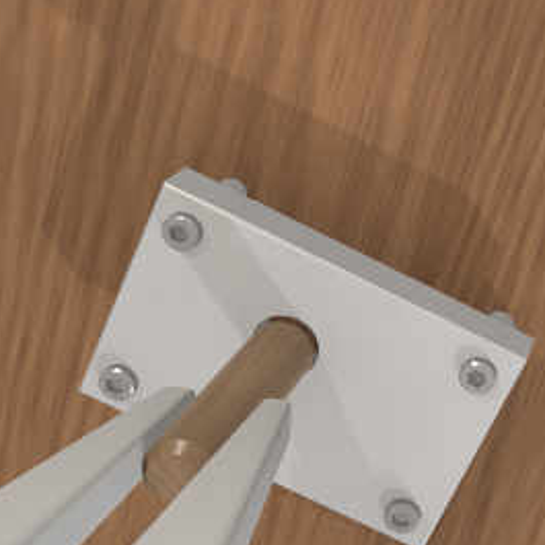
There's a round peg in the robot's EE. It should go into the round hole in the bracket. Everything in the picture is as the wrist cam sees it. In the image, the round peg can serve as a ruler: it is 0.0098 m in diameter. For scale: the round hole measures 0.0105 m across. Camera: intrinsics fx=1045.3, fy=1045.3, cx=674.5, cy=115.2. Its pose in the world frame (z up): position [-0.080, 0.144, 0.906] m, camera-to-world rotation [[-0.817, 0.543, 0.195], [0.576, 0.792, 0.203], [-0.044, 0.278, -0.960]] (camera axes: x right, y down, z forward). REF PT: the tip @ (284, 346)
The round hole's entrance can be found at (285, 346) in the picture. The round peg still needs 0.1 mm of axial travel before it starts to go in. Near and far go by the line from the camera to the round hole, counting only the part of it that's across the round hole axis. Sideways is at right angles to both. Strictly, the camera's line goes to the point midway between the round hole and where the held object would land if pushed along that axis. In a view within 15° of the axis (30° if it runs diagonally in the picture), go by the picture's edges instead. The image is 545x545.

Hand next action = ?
It's lined up and straight, so slide it straight in.
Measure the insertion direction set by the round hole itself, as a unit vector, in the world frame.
[0.00, 0.00, -1.00]
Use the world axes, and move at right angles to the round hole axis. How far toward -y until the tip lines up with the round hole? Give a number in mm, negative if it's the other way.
0.0
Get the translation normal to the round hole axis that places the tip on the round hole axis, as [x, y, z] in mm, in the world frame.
[0.0, 0.0, 0.0]
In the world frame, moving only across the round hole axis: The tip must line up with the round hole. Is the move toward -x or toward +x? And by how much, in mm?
0.0 mm
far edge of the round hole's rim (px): (266, 369)
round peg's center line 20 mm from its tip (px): (225, 419)
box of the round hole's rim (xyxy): [251, 315, 319, 376]
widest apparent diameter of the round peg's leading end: 48 px
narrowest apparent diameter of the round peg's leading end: 41 px
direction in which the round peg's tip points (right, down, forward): [0.04, -0.28, 0.96]
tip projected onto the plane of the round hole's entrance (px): (285, 346)
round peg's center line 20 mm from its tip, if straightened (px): (225, 419)
